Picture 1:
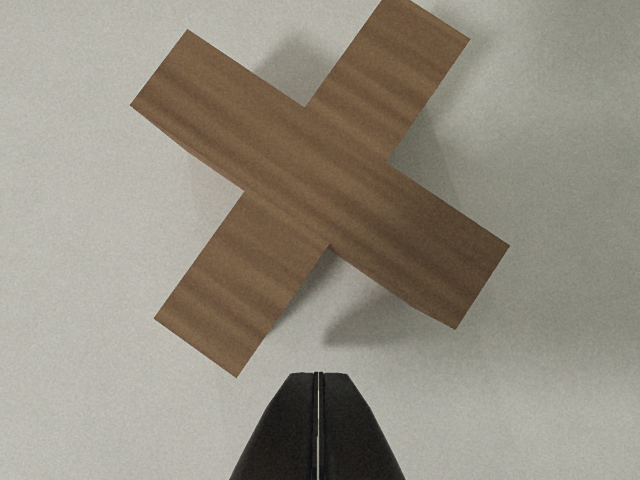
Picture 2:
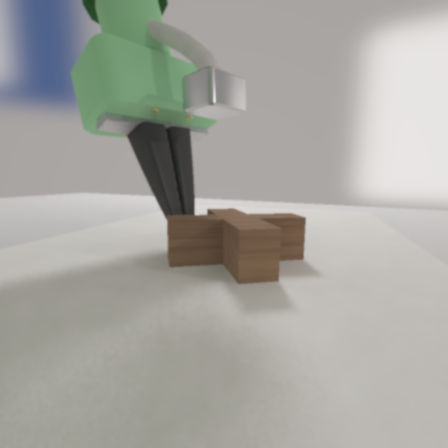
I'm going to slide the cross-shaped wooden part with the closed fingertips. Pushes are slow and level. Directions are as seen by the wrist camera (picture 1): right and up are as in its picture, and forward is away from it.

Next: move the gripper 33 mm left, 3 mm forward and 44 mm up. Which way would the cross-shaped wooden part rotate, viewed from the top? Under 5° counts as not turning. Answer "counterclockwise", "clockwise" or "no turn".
clockwise

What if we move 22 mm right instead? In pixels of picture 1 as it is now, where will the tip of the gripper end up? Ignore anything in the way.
(397, 377)
